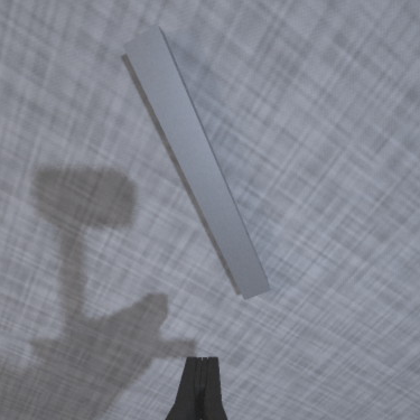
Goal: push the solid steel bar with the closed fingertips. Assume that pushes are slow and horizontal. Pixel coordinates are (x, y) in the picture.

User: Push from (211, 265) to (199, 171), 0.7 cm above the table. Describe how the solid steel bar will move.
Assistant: It slides along with almost no turn.
